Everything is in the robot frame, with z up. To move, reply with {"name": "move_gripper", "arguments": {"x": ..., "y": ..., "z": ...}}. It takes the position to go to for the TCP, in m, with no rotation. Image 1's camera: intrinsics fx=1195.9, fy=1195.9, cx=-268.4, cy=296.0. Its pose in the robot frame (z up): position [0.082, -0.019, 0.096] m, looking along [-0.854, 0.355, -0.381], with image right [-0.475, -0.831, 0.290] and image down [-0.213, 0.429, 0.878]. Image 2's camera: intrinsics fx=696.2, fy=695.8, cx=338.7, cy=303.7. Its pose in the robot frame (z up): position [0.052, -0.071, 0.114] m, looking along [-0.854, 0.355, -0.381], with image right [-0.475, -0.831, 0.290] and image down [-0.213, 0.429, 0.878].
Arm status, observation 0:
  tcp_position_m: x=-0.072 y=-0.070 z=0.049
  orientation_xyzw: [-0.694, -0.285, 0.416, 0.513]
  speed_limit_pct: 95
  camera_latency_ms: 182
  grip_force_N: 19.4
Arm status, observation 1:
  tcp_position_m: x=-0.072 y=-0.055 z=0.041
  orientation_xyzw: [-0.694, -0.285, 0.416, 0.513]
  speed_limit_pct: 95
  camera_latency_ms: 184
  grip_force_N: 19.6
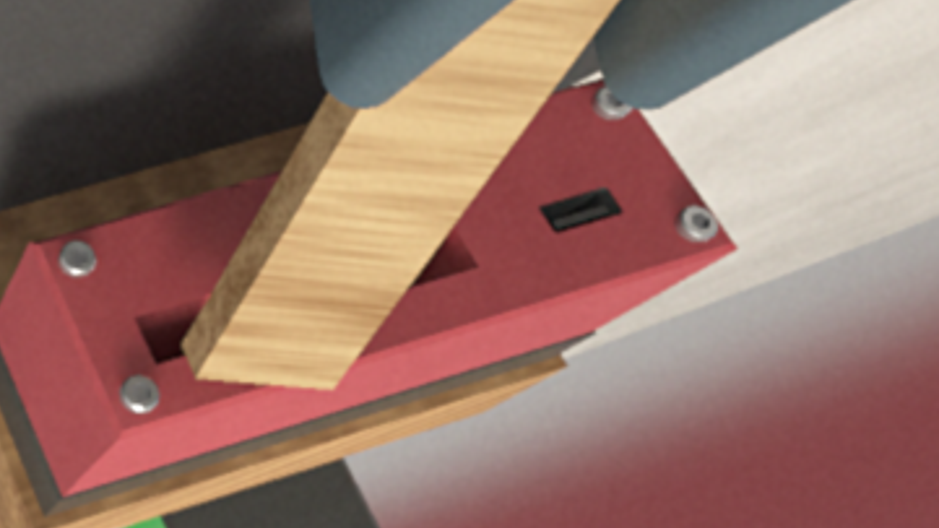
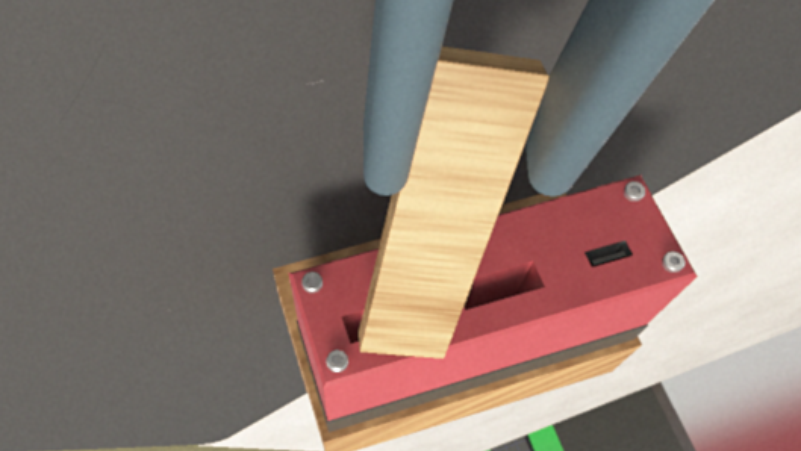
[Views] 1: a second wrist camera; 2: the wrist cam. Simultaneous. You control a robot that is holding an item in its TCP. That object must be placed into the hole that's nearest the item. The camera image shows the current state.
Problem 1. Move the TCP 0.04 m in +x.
{"name": "move_gripper", "arguments": {"x": -0.032, "y": -0.055, "z": 0.041}}

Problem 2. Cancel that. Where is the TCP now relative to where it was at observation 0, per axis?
x=0.000 y=0.015 z=-0.008
